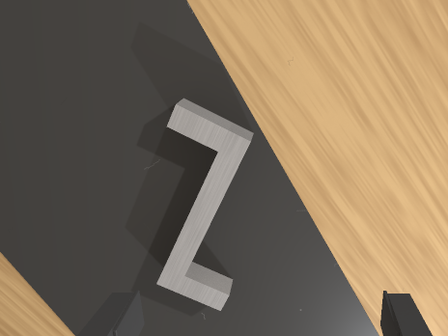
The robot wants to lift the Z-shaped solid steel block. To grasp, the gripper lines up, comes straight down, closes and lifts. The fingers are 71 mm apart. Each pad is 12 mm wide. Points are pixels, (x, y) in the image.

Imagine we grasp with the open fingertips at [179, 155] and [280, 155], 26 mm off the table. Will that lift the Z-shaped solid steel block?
No
